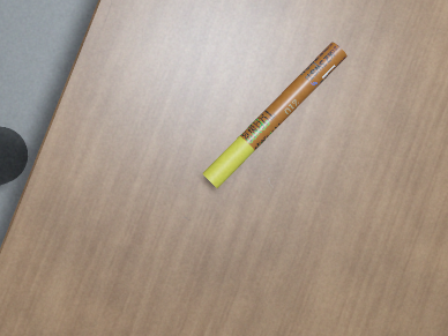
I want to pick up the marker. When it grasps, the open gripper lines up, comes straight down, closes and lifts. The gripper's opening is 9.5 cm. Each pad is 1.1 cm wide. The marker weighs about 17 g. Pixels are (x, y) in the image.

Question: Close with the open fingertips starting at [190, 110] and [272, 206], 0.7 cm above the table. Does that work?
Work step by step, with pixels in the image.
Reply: Way in: clear.
The fingers overlap it by 0.9 cm from their tips.
Width at the pads: 1.6 cm
Once gripped, the pads press on it head-on.
Weight: about 17 g
Center of mass: [274, 115], 4.6 cm horizontally from the middle of where it's gripped
The pads can hold that.
Answer: Yes
